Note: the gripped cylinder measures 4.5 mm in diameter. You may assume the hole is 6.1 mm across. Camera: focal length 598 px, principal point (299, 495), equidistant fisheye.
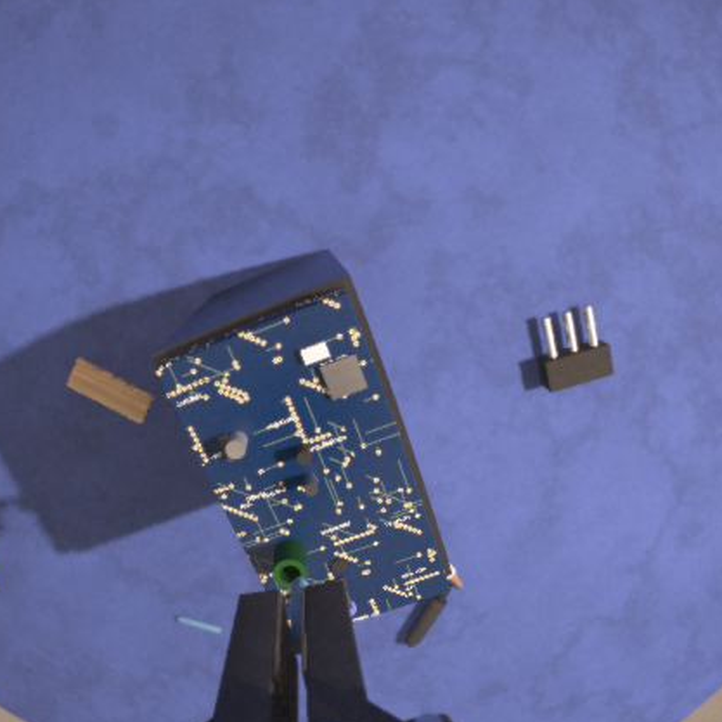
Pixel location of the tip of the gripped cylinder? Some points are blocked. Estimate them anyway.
(299, 579)

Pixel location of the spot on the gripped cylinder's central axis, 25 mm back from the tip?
(299, 641)

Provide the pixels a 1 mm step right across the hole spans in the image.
3.6

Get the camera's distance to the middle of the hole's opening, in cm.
16.7 cm

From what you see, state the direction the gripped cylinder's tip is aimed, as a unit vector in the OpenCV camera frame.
[0.00, -0.45, 0.89]

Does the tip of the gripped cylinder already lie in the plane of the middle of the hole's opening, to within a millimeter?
no

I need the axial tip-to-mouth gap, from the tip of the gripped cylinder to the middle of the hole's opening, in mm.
8 mm

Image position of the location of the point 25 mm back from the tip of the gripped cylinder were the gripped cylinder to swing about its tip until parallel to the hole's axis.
(299, 641)

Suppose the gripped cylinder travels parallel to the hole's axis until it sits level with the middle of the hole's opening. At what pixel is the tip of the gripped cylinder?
(299, 562)

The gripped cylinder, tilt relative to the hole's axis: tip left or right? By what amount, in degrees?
0°

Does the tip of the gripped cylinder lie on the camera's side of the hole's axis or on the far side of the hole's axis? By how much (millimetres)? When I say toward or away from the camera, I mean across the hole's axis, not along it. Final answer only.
camera's side, 4 mm

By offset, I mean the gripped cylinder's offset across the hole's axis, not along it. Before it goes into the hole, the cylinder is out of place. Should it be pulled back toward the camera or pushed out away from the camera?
Pushed out

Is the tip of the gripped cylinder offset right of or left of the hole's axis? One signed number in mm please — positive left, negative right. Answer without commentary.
-3
